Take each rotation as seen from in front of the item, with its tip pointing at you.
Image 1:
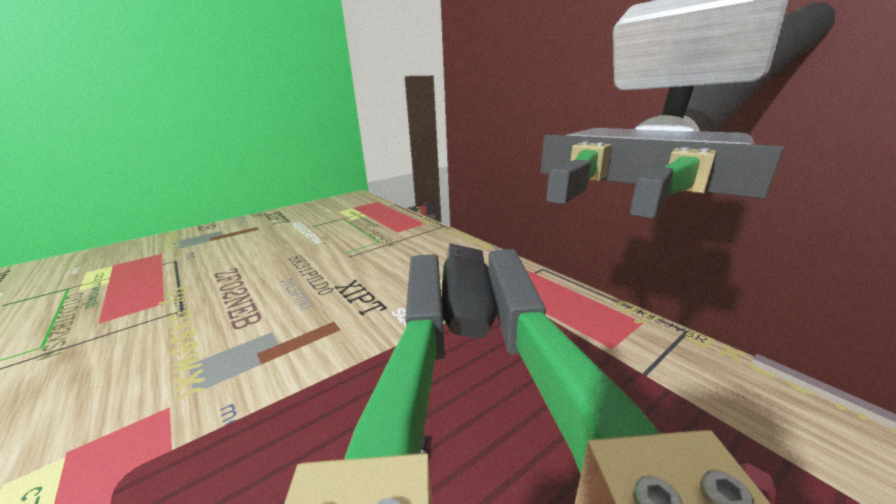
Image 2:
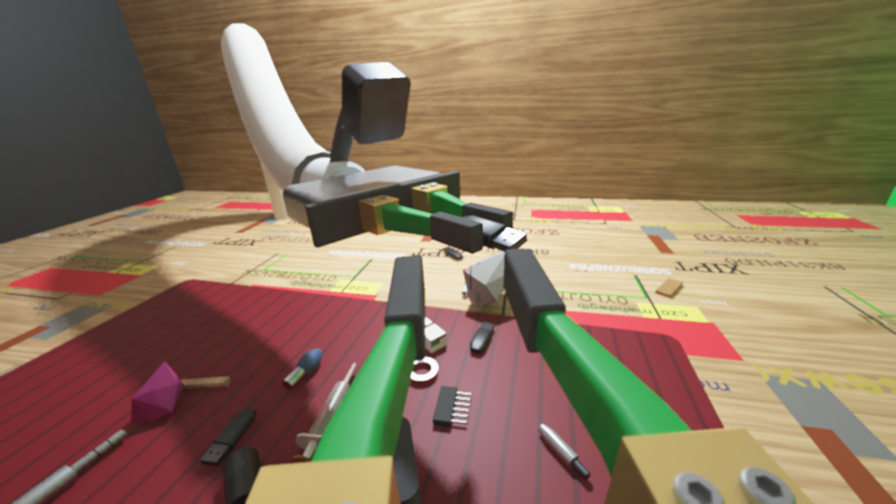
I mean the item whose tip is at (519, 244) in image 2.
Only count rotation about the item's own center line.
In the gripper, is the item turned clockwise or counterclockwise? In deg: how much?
Counterclockwise, 16 deg
